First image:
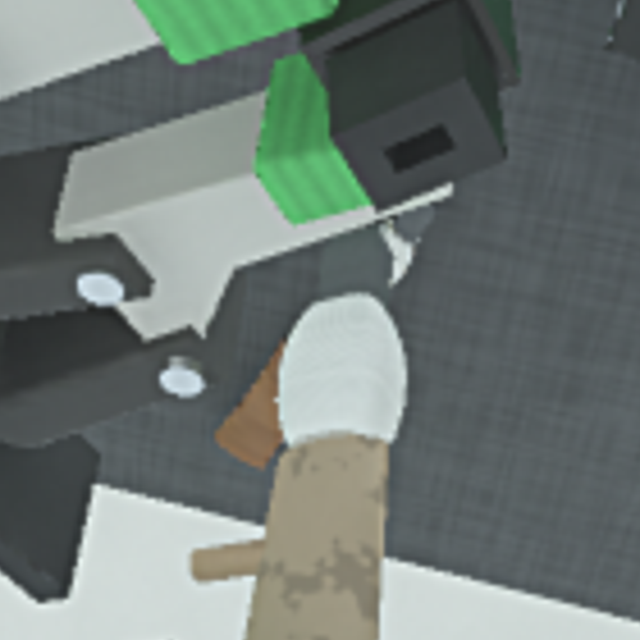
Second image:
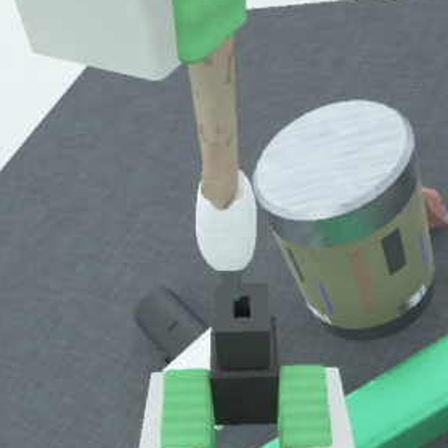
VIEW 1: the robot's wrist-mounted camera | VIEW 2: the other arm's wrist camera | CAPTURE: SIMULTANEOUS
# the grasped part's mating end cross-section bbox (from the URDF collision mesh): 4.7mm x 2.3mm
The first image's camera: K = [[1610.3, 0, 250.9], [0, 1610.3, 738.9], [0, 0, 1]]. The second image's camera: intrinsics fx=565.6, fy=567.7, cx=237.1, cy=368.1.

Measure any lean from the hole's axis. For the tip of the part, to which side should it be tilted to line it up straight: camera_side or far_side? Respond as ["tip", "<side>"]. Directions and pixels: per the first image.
["tip", "far_side"]
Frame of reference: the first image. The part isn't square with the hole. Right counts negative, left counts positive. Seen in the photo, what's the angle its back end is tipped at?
8°
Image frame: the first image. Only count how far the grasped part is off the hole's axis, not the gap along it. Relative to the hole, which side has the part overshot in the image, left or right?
Left
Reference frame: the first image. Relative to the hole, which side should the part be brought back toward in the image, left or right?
Right
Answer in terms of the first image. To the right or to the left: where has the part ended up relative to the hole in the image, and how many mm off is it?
To the left, 4.8 mm
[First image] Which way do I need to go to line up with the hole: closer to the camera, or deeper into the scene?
Closer to the camera.
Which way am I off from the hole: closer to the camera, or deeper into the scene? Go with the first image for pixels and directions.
Deeper into the scene.
